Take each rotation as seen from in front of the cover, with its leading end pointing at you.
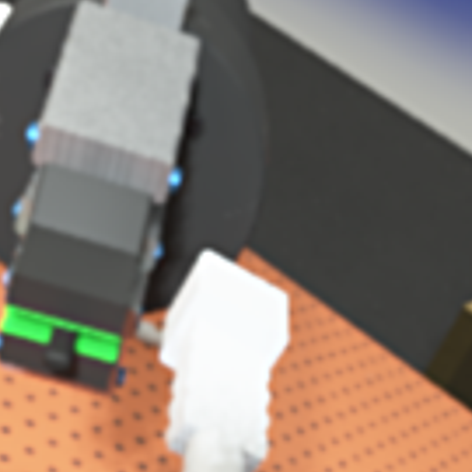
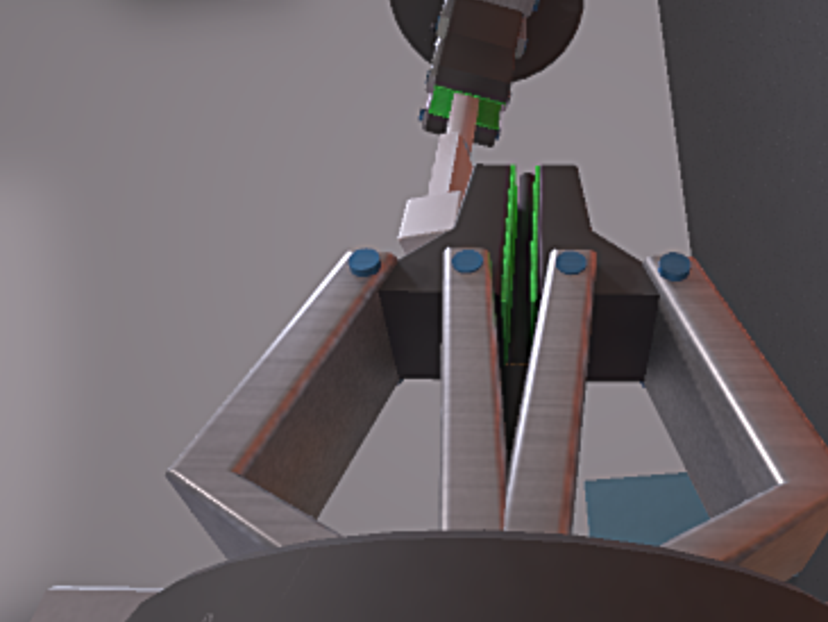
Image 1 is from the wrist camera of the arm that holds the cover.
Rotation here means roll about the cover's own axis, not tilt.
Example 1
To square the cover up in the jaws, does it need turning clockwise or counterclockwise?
clockwise

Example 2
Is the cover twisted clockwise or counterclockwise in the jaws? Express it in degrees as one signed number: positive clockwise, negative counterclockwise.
-29

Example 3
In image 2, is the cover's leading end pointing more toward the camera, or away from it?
toward
